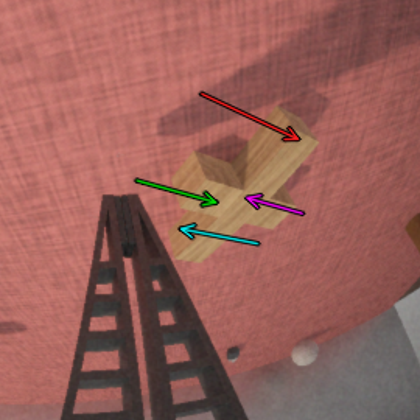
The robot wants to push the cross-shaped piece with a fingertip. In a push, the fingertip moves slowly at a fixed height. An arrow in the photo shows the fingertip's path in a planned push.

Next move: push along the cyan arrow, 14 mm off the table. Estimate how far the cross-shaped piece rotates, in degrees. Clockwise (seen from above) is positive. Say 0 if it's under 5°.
40
